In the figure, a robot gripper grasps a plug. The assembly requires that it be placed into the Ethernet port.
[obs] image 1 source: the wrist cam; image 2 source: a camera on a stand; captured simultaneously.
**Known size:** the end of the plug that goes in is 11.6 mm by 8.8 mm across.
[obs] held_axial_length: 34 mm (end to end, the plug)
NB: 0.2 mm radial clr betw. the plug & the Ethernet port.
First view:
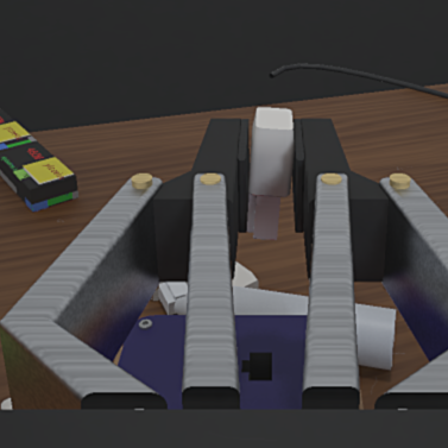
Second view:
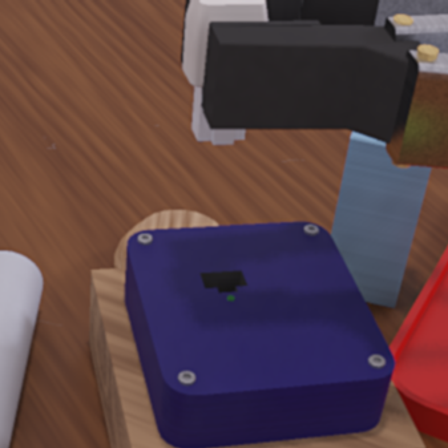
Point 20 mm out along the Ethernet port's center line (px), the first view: (260, 311)
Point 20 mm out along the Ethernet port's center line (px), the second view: (231, 218)
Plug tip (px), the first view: (265, 228)
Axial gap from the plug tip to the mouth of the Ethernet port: 44 mm
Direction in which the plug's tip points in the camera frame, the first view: [-0.08, 0.94, 0.34]
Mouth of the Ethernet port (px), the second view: (223, 279)
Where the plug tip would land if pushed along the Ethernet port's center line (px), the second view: (202, 277)
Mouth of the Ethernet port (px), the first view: (260, 366)
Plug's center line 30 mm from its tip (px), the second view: (227, 15)
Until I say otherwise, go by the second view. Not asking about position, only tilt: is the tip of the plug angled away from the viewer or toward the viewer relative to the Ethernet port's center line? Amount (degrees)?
Toward, 4°
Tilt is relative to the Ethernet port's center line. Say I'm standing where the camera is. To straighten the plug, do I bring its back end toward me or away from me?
Toward
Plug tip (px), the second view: (217, 134)
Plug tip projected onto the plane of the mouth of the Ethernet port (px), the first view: (265, 353)
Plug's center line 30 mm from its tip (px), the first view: (273, 132)
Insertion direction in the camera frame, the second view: [-0.10, 0.76, 0.64]
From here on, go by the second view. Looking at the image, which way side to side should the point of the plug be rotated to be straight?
Left
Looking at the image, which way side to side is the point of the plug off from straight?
Right
